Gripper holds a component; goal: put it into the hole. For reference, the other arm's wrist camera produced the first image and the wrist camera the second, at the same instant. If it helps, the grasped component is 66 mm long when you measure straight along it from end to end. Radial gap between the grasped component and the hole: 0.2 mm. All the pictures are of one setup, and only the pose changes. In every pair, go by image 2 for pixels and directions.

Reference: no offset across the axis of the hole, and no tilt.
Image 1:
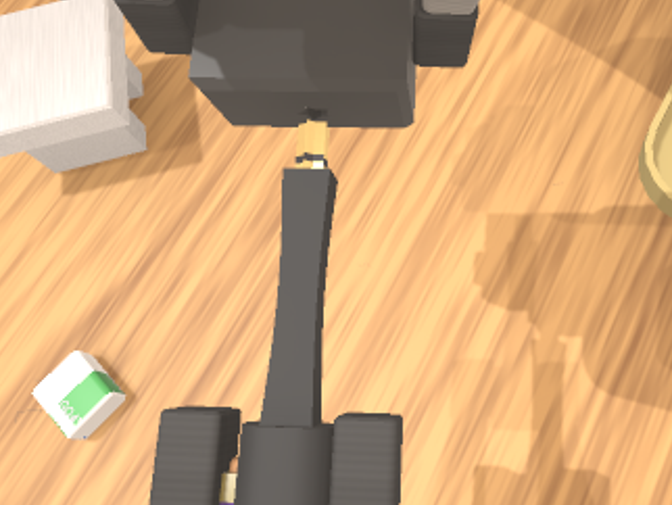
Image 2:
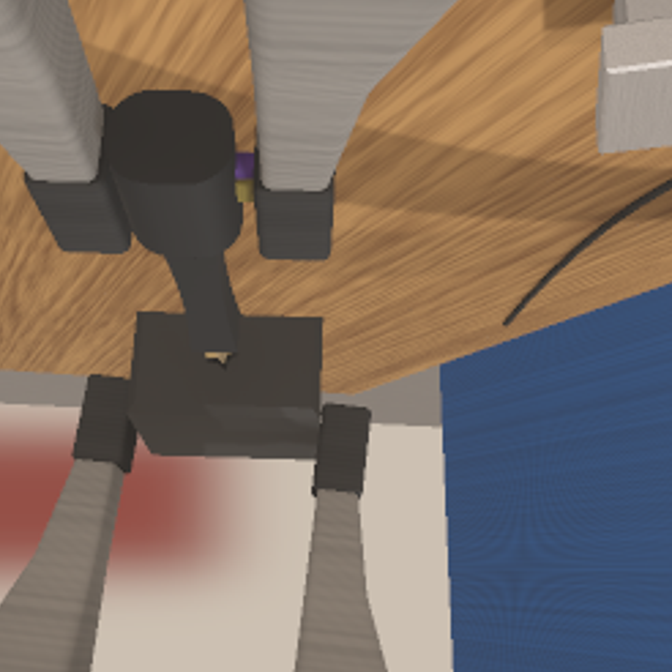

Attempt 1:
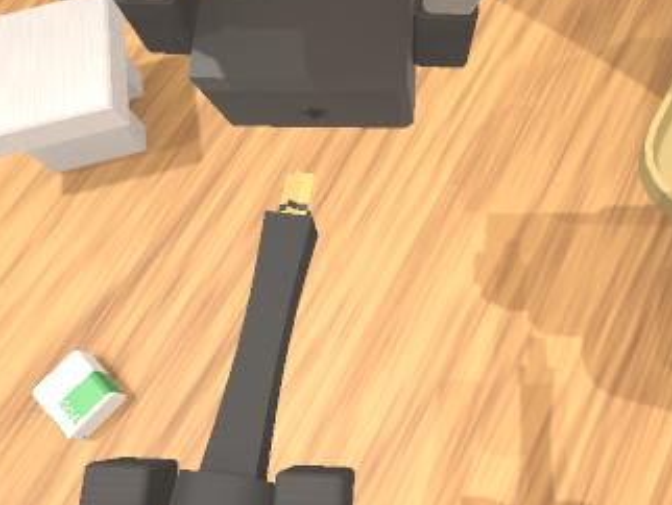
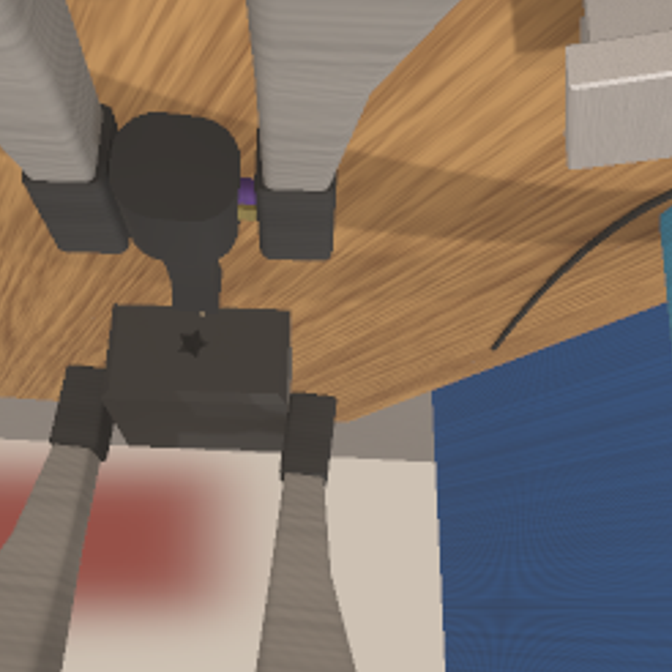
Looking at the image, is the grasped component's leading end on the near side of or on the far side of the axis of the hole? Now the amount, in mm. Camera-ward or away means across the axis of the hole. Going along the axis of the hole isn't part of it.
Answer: far side, 2.9 mm
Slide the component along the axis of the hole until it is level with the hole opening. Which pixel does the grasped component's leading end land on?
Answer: [205, 326]
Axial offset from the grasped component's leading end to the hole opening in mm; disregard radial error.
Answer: 10.4 mm

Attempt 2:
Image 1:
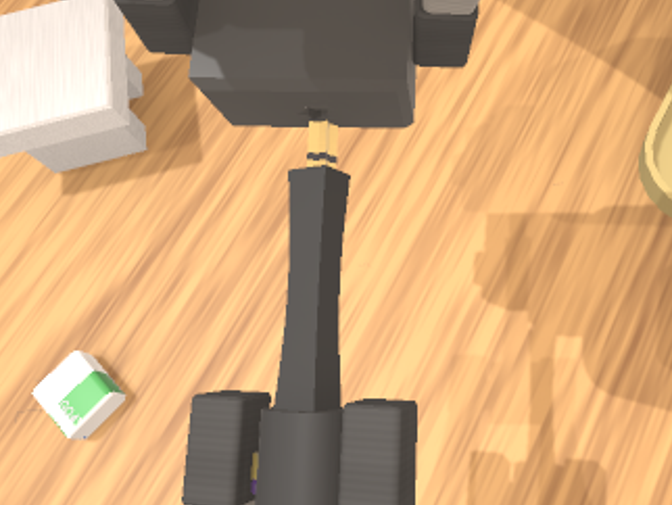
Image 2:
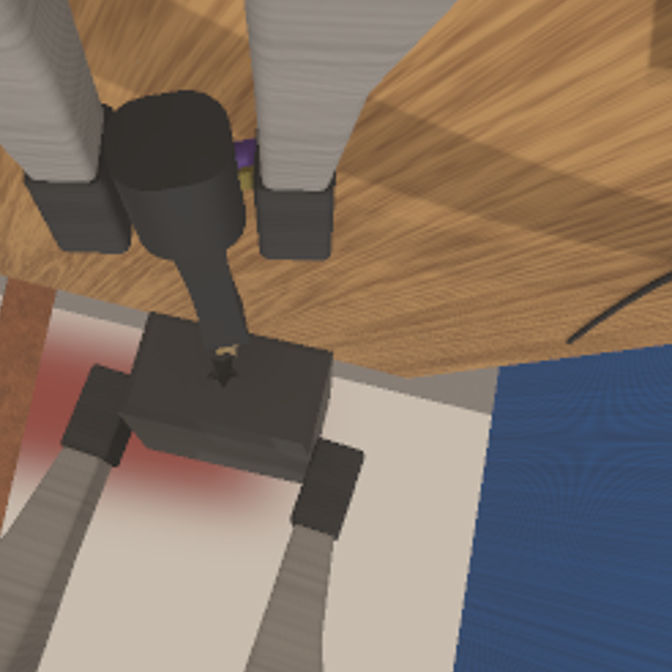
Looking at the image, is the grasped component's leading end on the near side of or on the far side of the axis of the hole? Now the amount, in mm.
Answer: far side, 4.5 mm
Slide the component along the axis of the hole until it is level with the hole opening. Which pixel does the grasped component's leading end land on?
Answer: [229, 344]
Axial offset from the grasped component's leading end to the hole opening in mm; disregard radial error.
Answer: 0.2 mm

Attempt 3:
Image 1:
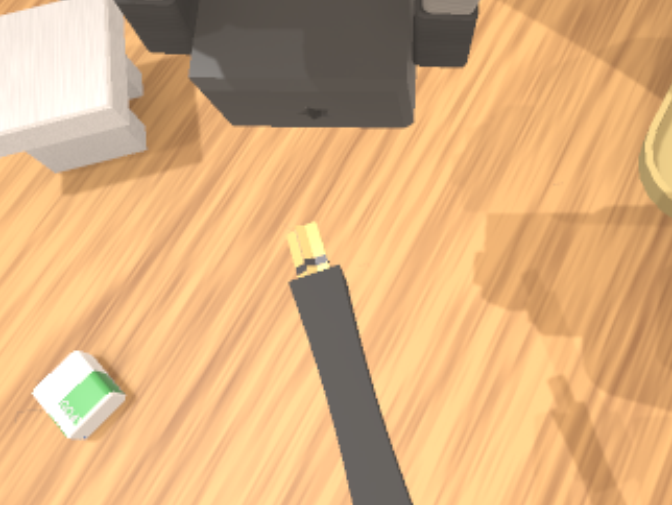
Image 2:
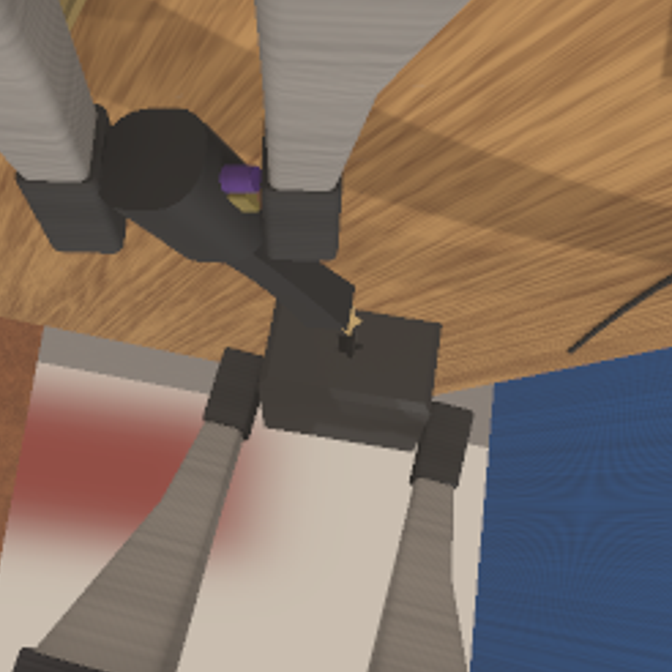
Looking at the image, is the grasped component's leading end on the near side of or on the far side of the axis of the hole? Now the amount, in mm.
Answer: near side, 4.0 mm
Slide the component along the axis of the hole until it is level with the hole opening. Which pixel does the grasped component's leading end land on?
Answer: [343, 362]
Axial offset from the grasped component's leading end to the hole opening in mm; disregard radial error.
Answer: 21.2 mm

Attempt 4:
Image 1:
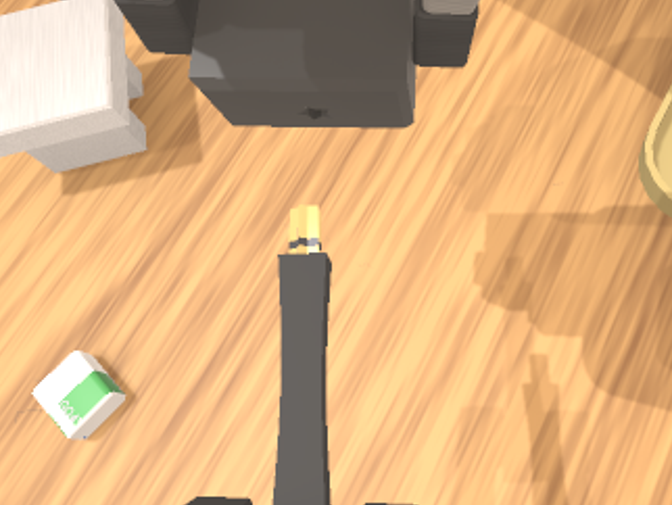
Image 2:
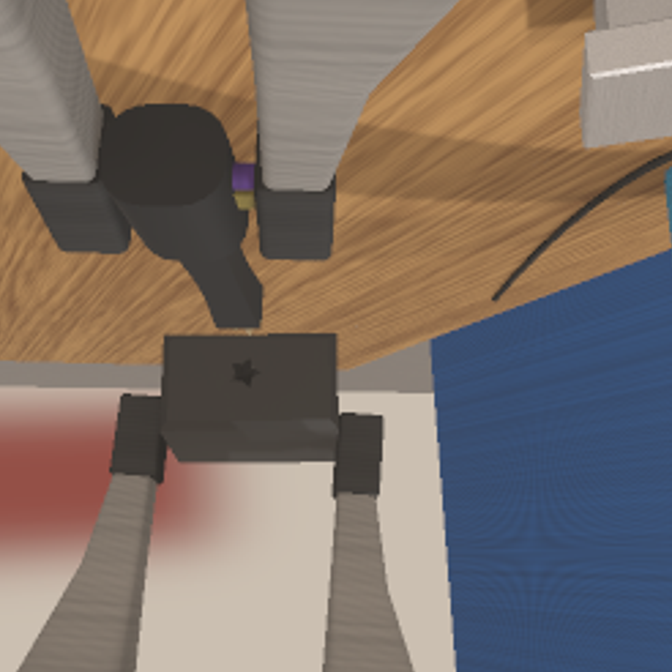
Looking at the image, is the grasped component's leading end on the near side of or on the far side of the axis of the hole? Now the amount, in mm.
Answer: far side, 4.2 mm
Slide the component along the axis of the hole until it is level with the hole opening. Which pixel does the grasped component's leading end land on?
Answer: [251, 350]
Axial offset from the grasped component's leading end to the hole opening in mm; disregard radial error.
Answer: 15.8 mm
